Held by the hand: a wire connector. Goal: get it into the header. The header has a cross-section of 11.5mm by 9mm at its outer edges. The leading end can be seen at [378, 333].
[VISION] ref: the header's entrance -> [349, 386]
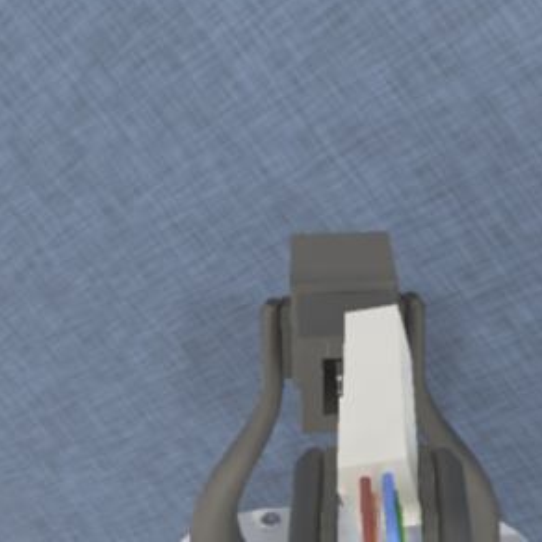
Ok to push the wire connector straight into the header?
Not yet. Swing the wire connector's rear end 5° to the right and 7° nearer to the camera, pivoting on its leading end. Turn it 12° clockwise, as seen from its rear end. Shift the wire connector 5.9 mm to the left and 12.0 mm further from the camera. Then slide it straight in.
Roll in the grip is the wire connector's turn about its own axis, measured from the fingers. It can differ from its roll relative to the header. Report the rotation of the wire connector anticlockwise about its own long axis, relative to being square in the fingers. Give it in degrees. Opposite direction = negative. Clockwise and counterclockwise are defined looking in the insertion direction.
11
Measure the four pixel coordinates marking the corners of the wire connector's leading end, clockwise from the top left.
[345, 311], [397, 303], [410, 354], [360, 362]
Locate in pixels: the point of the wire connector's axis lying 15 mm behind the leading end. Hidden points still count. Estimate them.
[380, 410]
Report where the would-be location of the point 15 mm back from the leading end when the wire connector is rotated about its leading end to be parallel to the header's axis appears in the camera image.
[388, 400]
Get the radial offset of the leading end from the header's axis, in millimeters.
13.4
